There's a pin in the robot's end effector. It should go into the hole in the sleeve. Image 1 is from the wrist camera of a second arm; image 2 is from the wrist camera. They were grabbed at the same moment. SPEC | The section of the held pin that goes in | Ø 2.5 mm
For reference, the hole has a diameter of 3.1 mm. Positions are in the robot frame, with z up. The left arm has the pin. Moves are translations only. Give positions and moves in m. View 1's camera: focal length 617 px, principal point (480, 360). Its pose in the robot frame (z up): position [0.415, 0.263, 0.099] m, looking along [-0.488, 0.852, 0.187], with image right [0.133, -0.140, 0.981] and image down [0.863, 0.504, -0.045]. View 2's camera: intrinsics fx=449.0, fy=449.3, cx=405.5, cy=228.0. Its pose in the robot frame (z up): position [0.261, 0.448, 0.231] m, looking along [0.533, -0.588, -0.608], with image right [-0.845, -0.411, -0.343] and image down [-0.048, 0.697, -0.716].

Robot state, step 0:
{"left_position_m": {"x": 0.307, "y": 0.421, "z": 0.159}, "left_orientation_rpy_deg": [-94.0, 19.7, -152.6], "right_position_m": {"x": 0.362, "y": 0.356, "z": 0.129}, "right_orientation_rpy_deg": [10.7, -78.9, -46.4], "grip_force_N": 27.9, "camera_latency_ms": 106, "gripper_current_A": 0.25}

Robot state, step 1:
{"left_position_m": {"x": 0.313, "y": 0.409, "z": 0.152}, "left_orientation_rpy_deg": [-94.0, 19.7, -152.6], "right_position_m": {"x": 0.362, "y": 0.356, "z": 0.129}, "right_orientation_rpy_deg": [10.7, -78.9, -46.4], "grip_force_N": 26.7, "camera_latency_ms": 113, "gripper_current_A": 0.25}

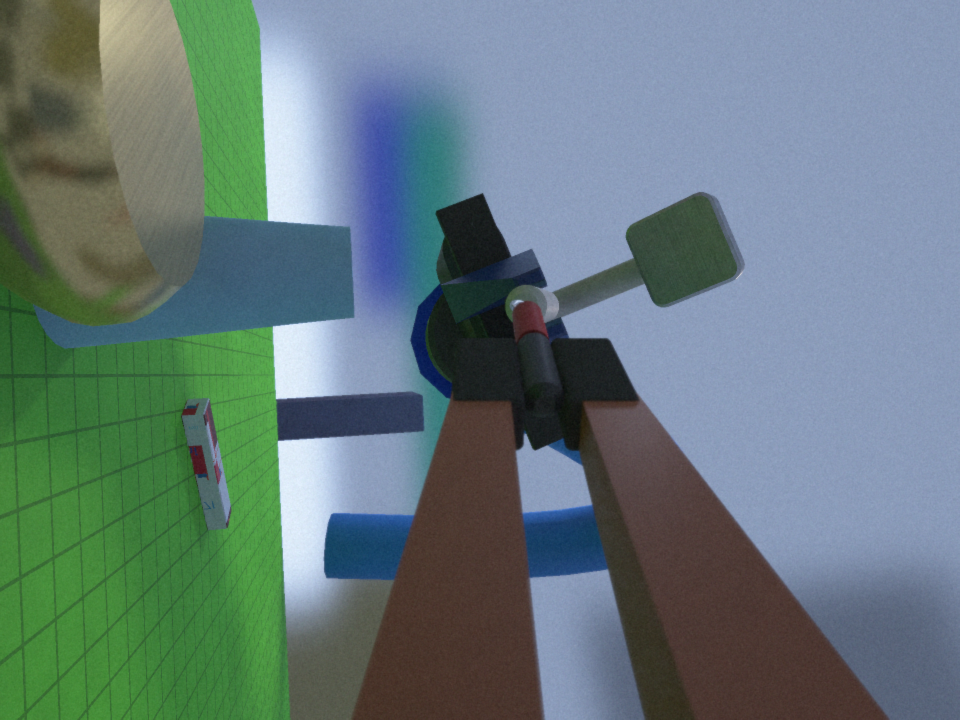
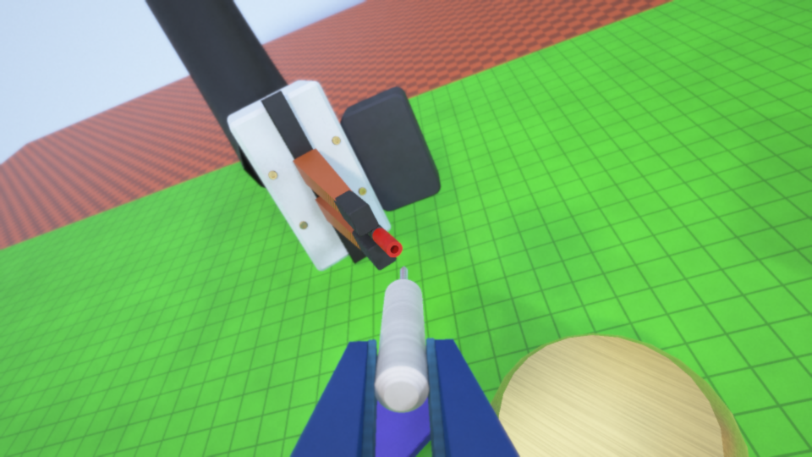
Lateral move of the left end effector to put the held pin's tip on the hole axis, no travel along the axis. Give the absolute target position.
{"x": 0.313, "y": 0.408, "z": 0.154}

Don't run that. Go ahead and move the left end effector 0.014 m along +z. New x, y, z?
{"x": 0.313, "y": 0.409, "z": 0.166}
